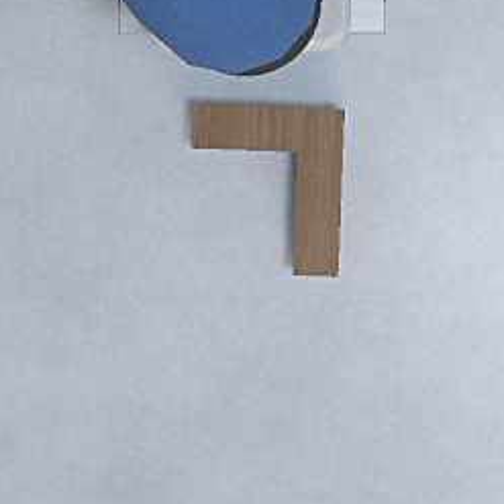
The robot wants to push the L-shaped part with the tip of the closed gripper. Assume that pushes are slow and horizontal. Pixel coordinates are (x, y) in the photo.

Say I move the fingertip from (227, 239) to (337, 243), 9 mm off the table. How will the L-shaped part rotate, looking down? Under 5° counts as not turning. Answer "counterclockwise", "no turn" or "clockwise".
counterclockwise
